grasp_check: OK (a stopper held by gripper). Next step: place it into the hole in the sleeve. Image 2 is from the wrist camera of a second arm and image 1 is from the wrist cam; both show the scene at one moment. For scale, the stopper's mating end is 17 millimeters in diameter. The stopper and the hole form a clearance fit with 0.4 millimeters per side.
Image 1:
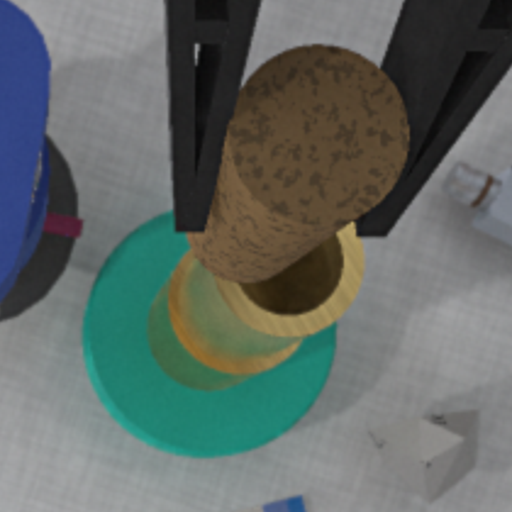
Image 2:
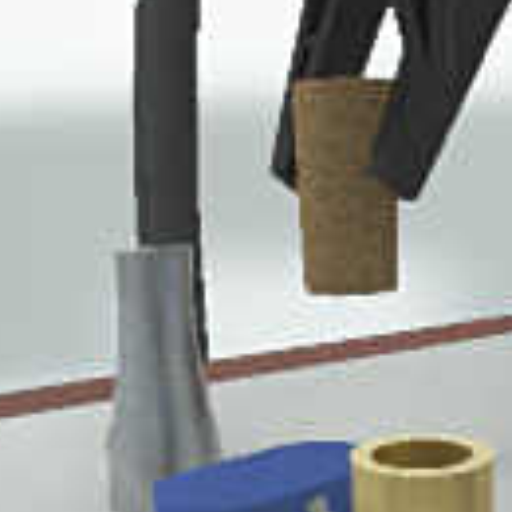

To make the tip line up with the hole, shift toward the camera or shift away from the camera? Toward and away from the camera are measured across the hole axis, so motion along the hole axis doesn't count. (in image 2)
Toward
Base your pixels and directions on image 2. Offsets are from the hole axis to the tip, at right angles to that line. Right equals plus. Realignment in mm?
11.3 mm
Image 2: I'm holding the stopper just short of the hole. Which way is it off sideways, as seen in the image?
Left.
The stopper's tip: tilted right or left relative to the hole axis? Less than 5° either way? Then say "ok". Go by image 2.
ok
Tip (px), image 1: [244, 223]
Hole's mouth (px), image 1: [288, 260]
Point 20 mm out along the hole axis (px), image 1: [324, 229]
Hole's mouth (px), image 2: [421, 453]
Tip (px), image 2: [351, 290]
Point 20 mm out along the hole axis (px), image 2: [419, 338]
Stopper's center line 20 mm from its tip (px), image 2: [347, 172]
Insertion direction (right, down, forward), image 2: [0.01, 0.98, 0.19]
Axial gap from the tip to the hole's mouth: 27.5 mm
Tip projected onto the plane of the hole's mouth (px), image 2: [355, 445]
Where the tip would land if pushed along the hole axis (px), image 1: [208, 267]
